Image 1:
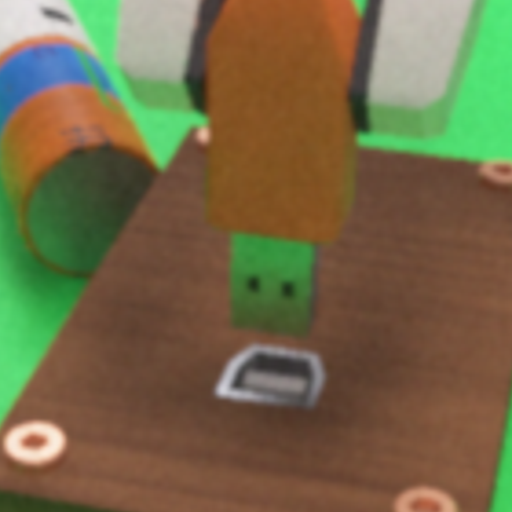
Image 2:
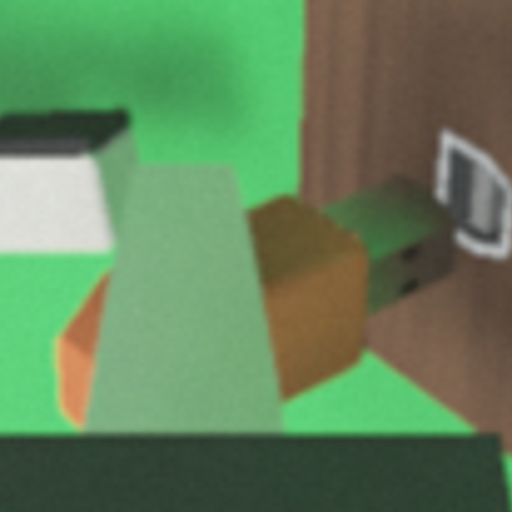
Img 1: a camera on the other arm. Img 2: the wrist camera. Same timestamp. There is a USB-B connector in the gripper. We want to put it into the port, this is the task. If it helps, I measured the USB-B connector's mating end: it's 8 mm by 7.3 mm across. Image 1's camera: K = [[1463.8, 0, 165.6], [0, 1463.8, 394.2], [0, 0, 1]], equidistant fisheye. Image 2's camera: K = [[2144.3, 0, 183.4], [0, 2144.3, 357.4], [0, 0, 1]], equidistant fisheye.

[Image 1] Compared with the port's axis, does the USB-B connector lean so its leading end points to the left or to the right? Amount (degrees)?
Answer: left, 1 degree
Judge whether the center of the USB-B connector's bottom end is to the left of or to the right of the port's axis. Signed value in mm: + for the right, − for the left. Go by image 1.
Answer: 0.0
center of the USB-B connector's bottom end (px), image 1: (276, 316)
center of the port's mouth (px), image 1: (274, 375)
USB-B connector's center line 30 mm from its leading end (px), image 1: (287, 42)
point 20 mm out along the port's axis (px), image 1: (277, 208)
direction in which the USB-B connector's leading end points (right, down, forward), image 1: [0.00, 0.81, 0.58]
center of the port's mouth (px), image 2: (475, 200)
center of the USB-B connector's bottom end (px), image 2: (428, 228)
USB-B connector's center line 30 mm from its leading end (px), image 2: (155, 359)
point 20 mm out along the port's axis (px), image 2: (301, 275)
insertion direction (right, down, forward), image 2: [0.80, -0.35, 0.48]
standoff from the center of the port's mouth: 6.6 mm
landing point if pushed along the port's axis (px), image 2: (484, 204)
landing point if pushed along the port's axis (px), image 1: (275, 368)
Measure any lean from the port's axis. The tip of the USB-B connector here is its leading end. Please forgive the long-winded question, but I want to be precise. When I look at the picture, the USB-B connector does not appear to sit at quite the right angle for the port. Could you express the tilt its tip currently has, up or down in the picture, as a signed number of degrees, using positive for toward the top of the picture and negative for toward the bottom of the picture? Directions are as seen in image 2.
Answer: +2°
